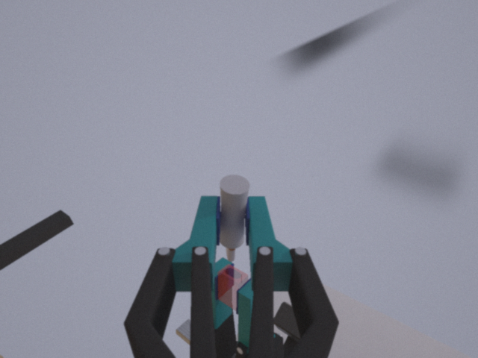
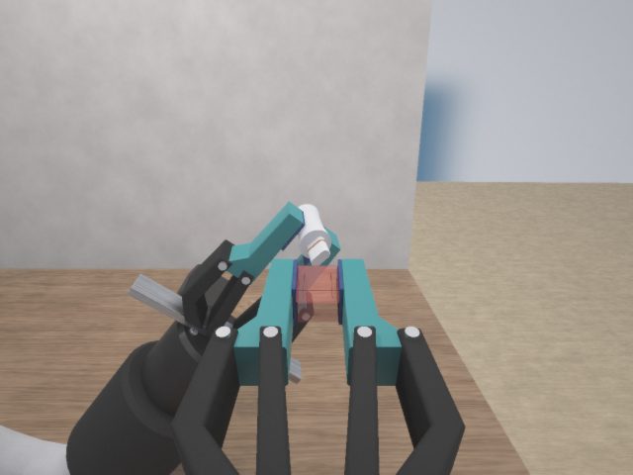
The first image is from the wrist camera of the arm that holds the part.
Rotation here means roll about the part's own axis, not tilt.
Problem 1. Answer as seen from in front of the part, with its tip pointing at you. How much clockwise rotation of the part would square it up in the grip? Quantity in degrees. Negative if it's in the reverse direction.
-10
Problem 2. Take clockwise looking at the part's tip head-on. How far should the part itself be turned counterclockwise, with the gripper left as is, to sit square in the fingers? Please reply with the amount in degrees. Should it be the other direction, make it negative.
10
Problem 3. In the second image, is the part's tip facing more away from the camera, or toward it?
Toward
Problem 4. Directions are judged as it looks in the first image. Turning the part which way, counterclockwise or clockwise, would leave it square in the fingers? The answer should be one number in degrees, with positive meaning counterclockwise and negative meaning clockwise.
-10
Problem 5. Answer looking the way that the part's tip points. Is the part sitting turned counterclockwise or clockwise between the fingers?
Counterclockwise
